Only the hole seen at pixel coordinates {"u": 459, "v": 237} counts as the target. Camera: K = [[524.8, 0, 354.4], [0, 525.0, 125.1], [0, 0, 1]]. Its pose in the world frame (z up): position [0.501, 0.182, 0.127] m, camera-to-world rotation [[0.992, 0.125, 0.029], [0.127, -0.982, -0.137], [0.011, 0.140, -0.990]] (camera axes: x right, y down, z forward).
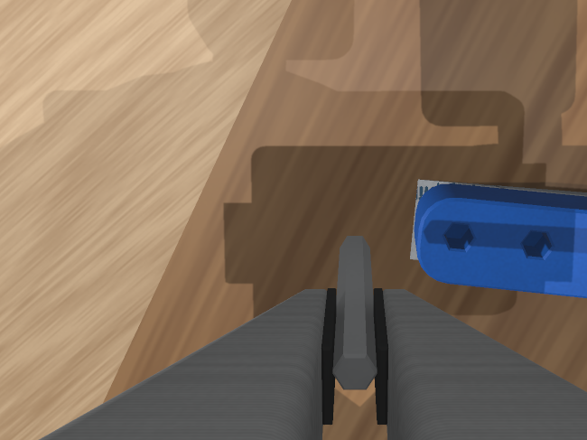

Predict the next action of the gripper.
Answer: Tilt the held part's back end 3.1° left and 4.2° towards the camera, pivoting on its tip. Turn it 4.6° clockwise, as seen from its back end. Move the held part 22 mm right and 4 mm away from the camera. Then guide it straight in.
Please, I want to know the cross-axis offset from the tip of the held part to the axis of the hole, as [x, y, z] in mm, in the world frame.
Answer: [22.7, 1.7, 1.7]
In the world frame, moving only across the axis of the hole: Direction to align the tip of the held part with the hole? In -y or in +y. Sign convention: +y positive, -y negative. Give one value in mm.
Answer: 2
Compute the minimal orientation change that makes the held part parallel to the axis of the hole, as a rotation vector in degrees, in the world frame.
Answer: [-3, -4, 0]
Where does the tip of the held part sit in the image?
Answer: x=354, y=247
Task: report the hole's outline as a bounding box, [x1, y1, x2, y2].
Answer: [445, 224, 473, 250]
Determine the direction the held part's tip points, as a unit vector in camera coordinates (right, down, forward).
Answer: [0.00, -0.20, 0.98]
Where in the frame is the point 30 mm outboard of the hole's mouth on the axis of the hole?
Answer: x=483, y=299
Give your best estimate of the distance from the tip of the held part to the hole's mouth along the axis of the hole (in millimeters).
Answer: 11
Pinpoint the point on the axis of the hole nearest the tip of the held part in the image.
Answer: x=466, y=255
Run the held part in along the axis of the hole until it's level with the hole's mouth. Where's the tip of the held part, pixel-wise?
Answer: x=357, y=230
